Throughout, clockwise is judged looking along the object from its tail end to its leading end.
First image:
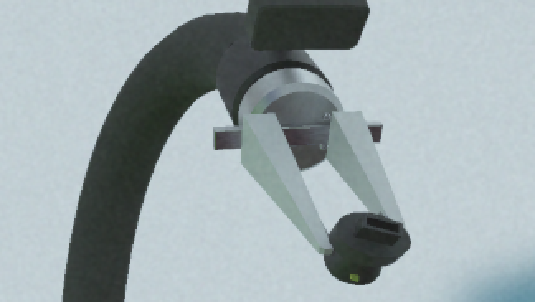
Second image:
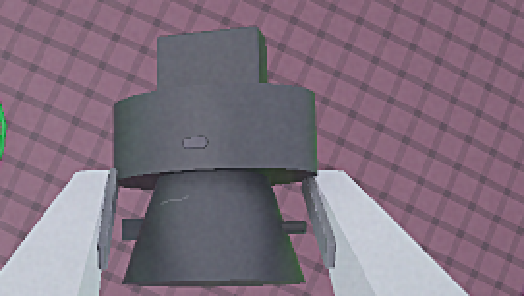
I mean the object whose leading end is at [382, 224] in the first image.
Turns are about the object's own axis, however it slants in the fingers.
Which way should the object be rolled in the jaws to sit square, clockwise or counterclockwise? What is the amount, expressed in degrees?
18° clockwise
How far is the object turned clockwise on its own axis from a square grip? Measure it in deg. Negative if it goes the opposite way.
-18
